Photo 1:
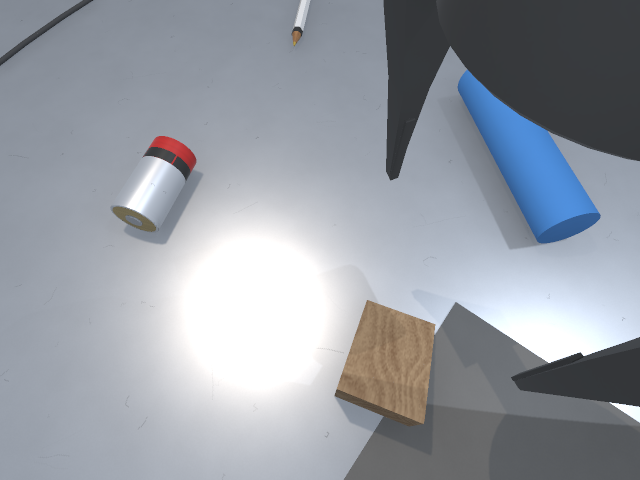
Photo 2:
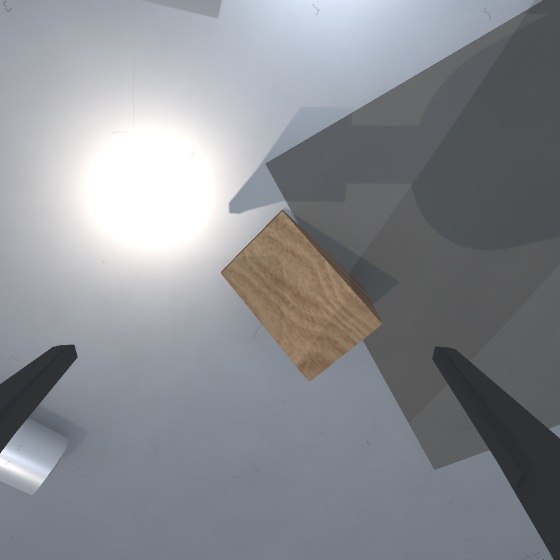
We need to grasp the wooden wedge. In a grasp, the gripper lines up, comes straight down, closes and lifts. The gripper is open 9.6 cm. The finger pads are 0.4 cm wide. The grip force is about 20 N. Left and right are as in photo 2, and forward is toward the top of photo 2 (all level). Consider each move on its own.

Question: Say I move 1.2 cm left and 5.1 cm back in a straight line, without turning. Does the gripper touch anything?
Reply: No

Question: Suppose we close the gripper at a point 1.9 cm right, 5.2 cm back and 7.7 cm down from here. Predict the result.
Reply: It slips out as the fingers close.
